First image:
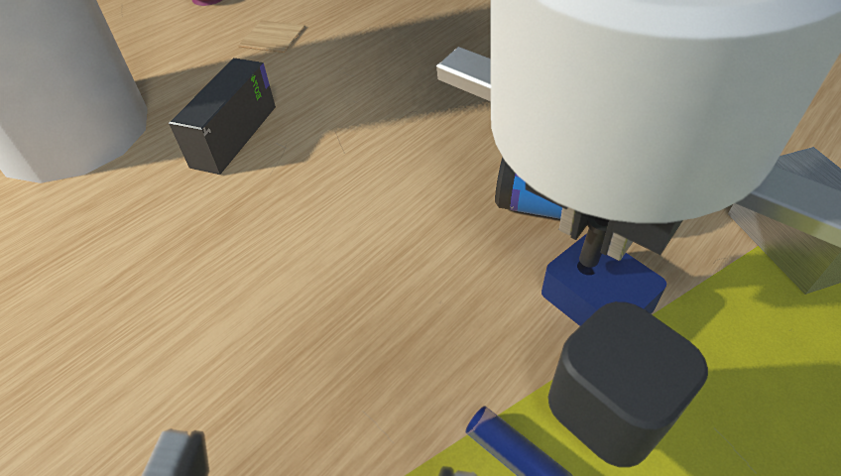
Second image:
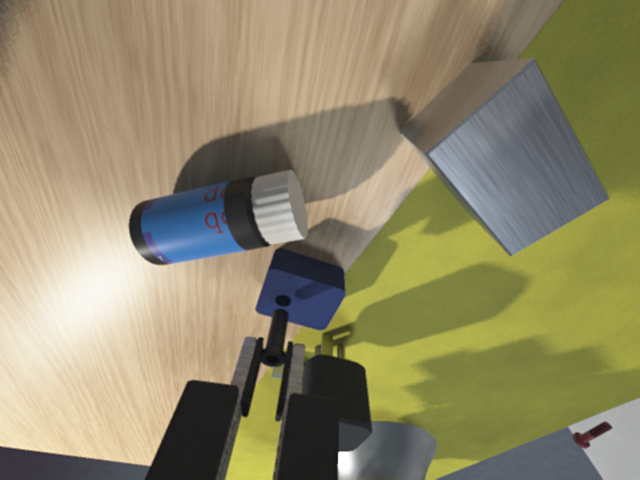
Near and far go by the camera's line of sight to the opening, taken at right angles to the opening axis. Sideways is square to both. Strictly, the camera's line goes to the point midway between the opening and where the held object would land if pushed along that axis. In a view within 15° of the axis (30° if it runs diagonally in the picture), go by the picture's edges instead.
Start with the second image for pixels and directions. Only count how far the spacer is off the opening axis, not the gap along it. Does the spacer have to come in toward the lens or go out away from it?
in
